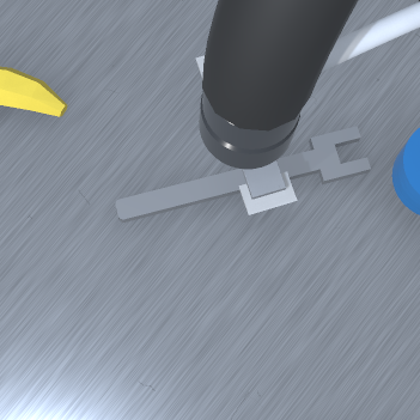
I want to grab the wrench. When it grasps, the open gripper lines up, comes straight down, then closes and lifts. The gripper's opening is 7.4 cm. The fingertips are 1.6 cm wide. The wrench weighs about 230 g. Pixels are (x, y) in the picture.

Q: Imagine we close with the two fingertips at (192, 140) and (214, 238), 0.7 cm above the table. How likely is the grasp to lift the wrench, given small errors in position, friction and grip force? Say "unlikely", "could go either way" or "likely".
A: could go either way
